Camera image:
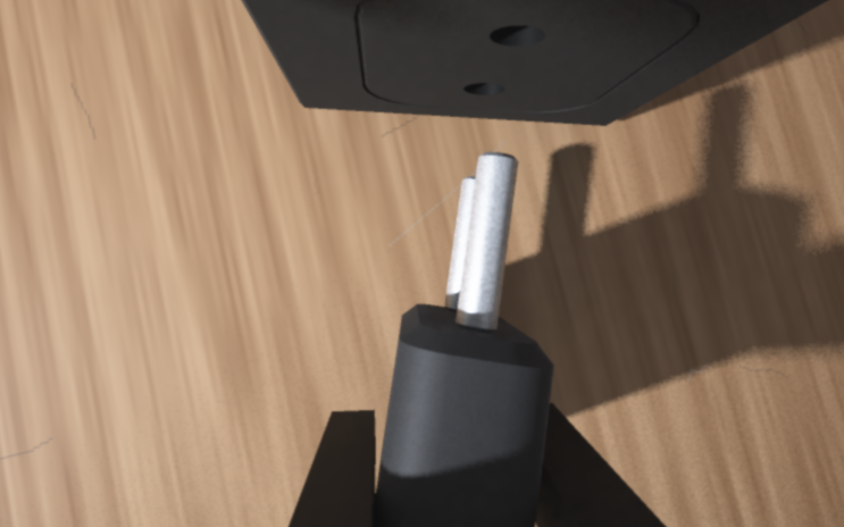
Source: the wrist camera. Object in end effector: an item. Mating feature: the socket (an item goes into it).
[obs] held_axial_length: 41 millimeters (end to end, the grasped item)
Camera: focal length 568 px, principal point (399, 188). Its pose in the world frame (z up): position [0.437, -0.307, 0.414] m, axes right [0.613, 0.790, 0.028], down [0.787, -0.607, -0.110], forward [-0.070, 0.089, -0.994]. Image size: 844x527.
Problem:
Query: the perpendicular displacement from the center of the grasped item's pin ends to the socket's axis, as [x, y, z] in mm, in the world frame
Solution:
[-0.1, -0.2, 6.1]
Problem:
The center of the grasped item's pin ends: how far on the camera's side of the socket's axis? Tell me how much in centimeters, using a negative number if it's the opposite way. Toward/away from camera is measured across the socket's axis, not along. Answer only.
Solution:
-0.60
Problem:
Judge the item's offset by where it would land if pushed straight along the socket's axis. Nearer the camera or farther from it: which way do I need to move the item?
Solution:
Nearer the camera.
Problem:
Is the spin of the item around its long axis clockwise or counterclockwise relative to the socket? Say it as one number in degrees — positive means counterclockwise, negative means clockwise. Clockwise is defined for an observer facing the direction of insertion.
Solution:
2
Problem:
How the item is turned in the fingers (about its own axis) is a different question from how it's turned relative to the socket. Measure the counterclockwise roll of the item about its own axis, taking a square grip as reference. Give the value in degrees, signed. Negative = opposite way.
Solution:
2
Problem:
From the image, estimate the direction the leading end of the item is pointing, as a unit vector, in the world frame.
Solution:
[-0.69, 0.73, 0.00]
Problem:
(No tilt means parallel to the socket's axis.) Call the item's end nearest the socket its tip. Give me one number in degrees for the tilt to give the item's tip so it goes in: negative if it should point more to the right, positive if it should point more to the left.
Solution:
+5°
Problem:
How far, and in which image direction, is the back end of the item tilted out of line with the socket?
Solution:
5° to the left
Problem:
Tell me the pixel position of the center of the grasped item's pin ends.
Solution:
(487, 168)
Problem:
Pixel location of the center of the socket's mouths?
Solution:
(498, 66)
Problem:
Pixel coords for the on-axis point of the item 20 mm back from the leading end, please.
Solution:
(465, 328)
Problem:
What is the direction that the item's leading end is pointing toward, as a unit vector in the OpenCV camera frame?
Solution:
[0.15, -0.98, 0.11]
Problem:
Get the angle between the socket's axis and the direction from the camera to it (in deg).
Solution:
71
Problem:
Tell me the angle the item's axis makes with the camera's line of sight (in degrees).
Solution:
80
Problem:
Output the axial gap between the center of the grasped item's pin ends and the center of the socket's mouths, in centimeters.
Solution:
1.13
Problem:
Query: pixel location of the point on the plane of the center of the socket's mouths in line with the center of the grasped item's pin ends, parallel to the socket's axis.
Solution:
(490, 81)
